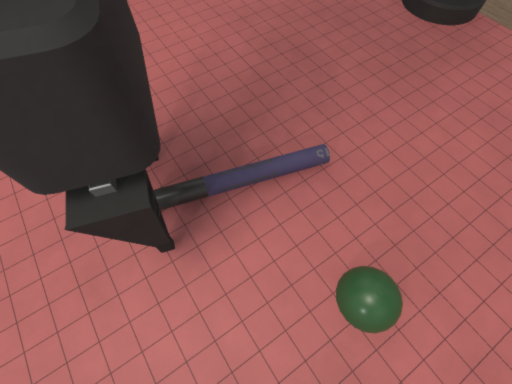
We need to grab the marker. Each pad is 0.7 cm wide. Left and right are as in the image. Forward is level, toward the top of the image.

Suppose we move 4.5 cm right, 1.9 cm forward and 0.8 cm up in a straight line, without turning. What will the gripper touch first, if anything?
Nothing
